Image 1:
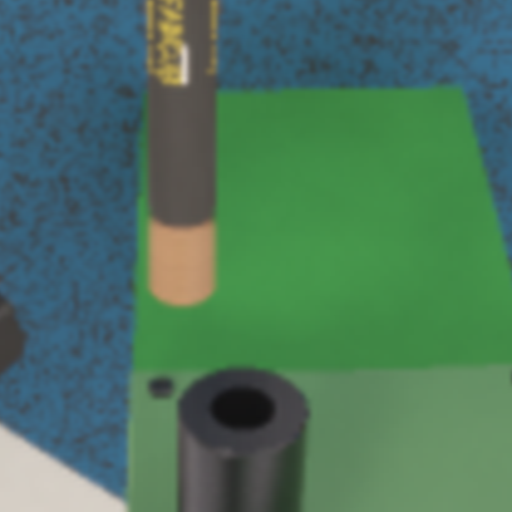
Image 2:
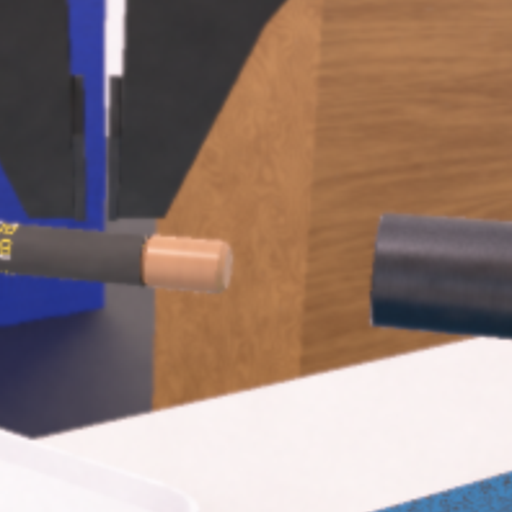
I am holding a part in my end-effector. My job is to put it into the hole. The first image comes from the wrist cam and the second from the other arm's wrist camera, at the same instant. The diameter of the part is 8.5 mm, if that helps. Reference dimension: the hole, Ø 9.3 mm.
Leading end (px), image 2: (228,268)
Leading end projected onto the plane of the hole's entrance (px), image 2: (371,281)
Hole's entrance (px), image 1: (242,408)
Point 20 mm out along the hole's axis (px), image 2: (254,258)
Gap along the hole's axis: 22.7 mm

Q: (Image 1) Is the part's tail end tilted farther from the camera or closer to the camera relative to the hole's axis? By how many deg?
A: 0.0°
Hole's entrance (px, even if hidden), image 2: (376,269)
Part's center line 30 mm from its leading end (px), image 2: (51,252)
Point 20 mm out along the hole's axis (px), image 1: (245,302)
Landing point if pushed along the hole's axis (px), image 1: (182,411)

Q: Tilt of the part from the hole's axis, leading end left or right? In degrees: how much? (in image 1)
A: 0.0°
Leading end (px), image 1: (182,289)
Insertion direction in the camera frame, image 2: [0.95, 0.10, -0.28]
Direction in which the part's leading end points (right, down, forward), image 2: [0.95, 0.10, -0.28]

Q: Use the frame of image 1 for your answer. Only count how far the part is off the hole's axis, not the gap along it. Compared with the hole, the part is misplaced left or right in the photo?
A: Left

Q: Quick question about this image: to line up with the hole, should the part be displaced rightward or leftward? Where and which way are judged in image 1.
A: It should be displaced rightward.
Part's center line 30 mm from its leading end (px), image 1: (182,104)
